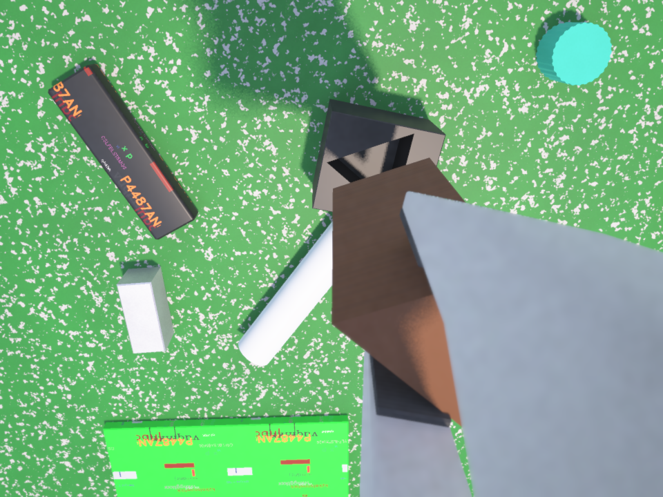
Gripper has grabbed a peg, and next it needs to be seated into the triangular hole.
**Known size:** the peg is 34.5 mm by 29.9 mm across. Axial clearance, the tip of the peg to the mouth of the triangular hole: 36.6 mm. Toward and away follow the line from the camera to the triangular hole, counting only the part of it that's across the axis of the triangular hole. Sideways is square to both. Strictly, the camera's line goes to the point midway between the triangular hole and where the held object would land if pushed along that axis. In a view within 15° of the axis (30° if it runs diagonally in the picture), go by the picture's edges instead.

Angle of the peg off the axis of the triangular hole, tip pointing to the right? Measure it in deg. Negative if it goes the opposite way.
1.0

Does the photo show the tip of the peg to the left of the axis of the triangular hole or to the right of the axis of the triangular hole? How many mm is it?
0.0 mm

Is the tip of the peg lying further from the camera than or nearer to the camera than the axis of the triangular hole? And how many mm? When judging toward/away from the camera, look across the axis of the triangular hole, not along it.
0.0 mm

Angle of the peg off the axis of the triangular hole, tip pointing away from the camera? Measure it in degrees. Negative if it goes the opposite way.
2.4

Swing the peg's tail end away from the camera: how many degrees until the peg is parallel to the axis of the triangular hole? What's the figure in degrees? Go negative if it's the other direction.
2.4
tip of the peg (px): (388, 199)
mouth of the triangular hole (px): (377, 172)
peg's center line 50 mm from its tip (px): (406, 252)
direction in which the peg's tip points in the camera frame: [0.00, -0.35, 0.94]
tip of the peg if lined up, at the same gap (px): (388, 199)
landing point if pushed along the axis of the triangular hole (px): (377, 172)
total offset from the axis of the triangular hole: 0.0 mm
